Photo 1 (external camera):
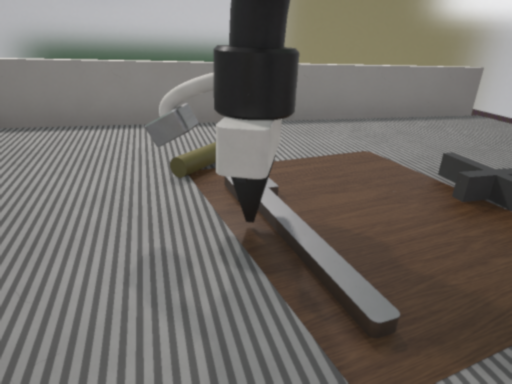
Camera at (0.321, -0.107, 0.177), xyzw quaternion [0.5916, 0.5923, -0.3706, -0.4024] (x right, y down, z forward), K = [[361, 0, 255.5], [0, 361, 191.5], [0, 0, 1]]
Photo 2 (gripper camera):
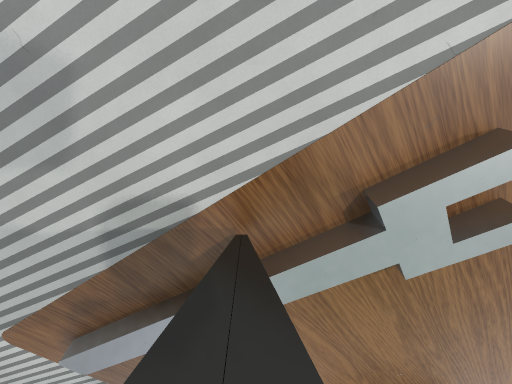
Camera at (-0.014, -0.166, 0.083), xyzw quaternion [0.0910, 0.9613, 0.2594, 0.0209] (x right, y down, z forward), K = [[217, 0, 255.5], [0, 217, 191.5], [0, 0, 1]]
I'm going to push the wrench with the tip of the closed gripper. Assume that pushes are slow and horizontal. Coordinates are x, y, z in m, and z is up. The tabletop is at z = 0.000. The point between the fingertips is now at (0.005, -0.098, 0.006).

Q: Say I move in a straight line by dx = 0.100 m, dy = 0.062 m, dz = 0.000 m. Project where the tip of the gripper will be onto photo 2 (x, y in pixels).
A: (112, 332)

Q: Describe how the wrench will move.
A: It slides along with almost no turn.
